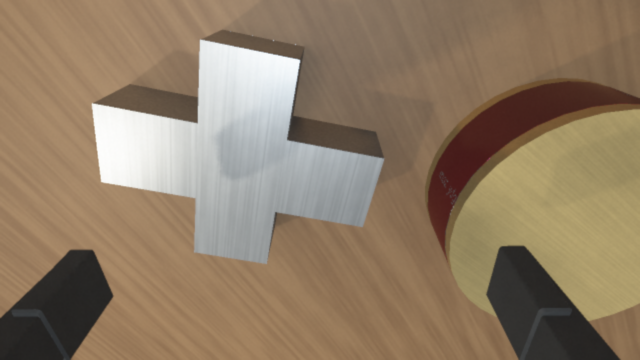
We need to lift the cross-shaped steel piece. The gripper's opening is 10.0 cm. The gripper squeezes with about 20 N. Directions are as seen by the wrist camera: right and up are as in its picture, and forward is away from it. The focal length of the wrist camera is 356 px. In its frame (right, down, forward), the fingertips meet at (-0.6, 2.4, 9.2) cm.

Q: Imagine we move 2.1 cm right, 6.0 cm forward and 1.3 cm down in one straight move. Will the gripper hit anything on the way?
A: Yes
